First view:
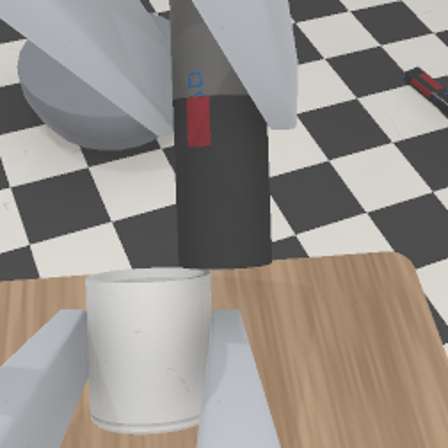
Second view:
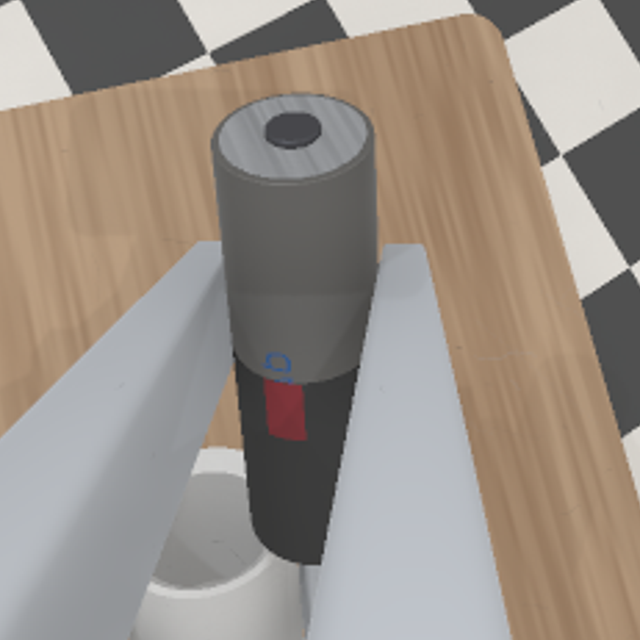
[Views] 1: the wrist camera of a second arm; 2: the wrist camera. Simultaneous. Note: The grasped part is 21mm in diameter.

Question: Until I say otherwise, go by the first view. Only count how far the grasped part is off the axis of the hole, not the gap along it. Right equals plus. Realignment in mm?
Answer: -17.4 mm
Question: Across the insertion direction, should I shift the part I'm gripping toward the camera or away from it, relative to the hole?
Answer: I should shift it away from the camera.
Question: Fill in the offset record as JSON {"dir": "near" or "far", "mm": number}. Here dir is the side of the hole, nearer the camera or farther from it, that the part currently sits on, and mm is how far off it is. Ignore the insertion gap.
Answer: {"dir": "near", "mm": 5.2}
